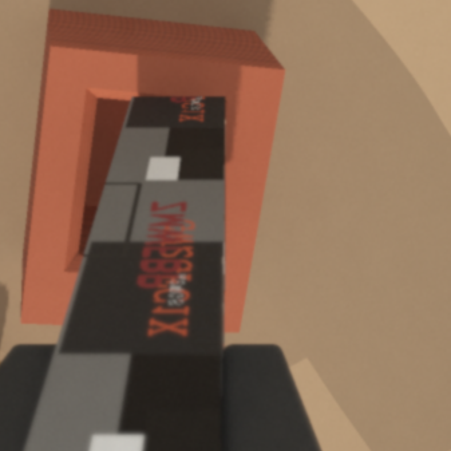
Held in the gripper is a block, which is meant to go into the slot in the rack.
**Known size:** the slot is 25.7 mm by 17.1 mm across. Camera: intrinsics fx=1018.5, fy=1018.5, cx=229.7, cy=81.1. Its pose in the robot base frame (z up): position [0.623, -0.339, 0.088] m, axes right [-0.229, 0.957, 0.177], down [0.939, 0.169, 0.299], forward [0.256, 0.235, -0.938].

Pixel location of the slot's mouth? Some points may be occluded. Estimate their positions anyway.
(144, 187)
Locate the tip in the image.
(179, 168)
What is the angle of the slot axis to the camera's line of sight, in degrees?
24 deg
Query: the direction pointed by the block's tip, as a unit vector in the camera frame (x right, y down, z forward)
[0.00, -0.29, 0.96]
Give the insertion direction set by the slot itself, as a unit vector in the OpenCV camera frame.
[-0.18, -0.30, 0.94]
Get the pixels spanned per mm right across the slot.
6.7
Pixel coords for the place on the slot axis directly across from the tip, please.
(148, 201)
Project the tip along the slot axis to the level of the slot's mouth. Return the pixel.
(175, 155)
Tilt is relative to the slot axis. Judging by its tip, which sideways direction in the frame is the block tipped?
Right
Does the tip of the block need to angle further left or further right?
Further left
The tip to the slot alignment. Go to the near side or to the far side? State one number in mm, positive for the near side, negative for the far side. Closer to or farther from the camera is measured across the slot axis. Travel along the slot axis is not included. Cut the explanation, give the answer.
-4
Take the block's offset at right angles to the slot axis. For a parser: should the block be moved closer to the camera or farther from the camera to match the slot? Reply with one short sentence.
It should be moved farther from the camera.
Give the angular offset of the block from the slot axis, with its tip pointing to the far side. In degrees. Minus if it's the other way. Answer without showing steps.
+3
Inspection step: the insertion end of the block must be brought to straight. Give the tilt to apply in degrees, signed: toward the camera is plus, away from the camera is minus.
3°
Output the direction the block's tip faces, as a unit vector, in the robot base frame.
[-0.03, 0.18, -0.98]
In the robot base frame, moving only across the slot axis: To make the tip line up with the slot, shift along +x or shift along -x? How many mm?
+x, 6 mm
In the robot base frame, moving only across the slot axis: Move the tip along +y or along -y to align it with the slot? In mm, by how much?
-y, 3 mm
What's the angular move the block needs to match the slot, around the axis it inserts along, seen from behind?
9 degrees clockwise
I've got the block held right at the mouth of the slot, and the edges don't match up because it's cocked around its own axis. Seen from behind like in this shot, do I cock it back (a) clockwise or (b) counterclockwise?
a
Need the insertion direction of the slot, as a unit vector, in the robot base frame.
[0.00, 0.00, -1.00]
